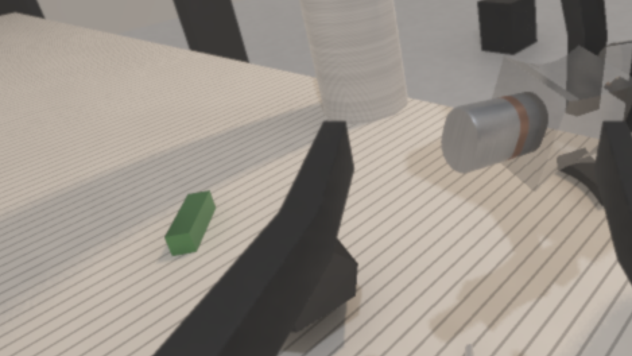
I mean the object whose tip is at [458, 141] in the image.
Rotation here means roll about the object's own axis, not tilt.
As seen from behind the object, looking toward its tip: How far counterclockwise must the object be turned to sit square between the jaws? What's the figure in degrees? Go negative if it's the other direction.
-17
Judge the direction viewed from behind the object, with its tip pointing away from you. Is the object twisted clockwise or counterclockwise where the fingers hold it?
Counterclockwise
